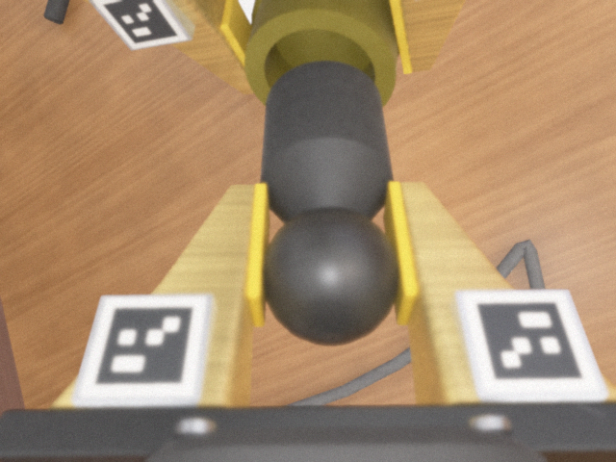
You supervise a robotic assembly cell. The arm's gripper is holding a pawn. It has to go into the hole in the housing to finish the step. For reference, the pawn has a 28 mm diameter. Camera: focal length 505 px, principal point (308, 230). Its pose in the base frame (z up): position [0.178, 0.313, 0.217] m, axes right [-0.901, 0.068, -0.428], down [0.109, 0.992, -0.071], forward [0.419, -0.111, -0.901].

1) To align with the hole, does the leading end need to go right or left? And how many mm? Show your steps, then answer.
Leading end at (323, 110), hole at (319, 76)
Gap along the axis ≈ 11.8 mm
Pushed straight in, it lands at (329, 76)
Its miss has a component of 9.6 px right
Scale that way ≈ 3.95 px/mm
Offset = 9.6 / 3.95 = 2.4 mm
So: 2.4 mm left
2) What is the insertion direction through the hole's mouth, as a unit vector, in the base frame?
[0.00, -0.89, -0.45]
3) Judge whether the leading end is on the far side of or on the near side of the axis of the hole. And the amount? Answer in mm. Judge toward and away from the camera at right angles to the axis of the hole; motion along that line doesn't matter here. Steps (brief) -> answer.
Leading end at (323, 110), hole at (319, 76)
Gap along the axis ≈ 11.8 mm
Pushed straight in, it lands at (329, 76)
Its miss has a component of 1.9 px to the near side
Scale that way ≈ 3.05 px/mm
Offset = 1.9 / 3.05 = 0.6 mm
So: 0.6 mm to the near side
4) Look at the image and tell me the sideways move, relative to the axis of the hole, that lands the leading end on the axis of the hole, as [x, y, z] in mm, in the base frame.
[2.4, -0.3, 0.6]
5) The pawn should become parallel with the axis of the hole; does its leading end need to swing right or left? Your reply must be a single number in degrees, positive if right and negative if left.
7
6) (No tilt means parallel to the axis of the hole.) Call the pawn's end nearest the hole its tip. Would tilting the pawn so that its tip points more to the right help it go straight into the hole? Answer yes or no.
yes
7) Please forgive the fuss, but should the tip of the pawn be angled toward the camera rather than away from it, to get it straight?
Yes
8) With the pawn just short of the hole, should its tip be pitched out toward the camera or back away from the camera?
Out toward the camera
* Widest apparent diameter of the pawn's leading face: 112 px
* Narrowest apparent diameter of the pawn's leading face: 90 px
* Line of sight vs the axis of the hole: 42°
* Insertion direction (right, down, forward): [0.13, -0.85, 0.51]
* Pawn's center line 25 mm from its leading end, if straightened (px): (309, 195)
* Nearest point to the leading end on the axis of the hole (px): (313, 110)
